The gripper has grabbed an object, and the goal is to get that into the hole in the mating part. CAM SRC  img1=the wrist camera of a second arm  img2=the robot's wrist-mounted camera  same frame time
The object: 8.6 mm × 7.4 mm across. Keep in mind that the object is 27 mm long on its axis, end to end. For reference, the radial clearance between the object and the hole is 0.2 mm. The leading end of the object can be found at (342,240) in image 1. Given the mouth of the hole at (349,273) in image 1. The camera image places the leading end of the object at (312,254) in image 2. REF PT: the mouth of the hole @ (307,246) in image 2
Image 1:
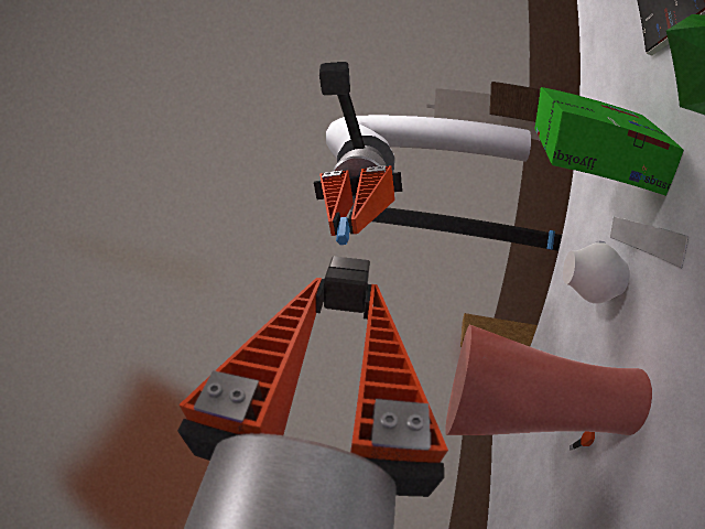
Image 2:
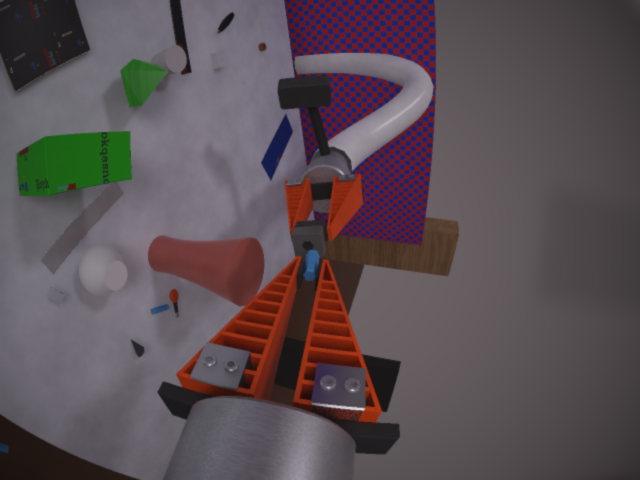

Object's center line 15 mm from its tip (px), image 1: (343,229)
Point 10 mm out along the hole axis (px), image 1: (351,264)
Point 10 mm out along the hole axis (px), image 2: (305,253)
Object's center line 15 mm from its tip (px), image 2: (311,266)
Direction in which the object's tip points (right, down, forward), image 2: [0.04, -0.44, 0.90]
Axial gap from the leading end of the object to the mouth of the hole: 25 mm
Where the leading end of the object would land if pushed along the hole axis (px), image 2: (317,236)
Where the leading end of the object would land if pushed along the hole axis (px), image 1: (336,259)
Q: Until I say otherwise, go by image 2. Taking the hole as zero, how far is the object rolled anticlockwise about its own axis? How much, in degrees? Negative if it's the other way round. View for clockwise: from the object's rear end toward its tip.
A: -12
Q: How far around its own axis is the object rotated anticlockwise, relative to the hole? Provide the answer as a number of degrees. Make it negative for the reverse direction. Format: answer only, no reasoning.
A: -12
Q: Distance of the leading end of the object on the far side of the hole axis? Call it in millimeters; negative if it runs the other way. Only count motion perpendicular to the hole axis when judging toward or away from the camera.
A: -11
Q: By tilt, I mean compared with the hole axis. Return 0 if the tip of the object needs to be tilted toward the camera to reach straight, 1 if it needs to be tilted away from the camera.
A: 0
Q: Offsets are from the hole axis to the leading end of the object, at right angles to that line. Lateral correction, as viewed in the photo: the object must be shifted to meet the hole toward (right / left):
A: Left
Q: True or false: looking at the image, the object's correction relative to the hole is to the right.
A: False
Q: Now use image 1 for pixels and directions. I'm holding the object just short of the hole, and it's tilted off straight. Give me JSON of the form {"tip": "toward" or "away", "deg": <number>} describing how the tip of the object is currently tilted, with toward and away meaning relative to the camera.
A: {"tip": "away", "deg": 4}
